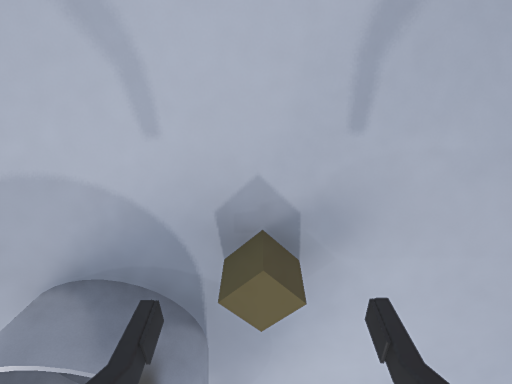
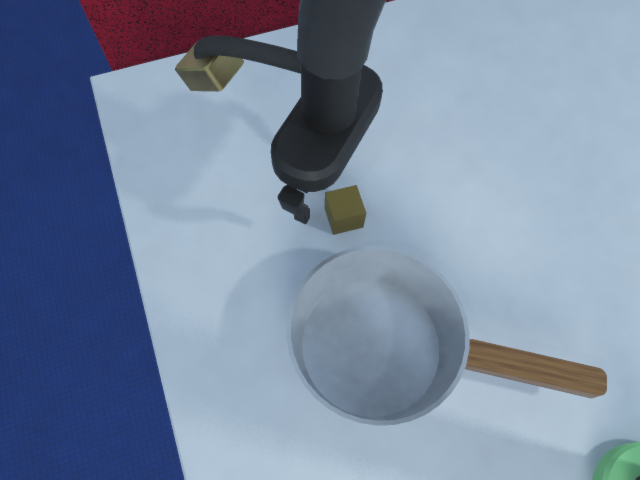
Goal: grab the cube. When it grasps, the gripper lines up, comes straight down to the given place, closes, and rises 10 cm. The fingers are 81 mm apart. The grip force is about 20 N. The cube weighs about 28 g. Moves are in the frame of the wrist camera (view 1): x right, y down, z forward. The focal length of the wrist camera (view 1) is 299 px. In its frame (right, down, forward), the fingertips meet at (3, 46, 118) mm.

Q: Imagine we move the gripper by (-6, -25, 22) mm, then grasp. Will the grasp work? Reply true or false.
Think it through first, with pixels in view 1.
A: Open fingertips: (164, 238) and (337, 236)
Their height above the table: 22 mm
Way in: clear.
Between the pads: nothing. They close 6 mm to the side of it.
Answer: false

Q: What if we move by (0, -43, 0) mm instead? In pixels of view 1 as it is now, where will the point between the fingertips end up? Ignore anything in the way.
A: (263, 200)

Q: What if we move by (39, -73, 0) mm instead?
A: (361, 124)

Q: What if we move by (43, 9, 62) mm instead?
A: (333, 283)
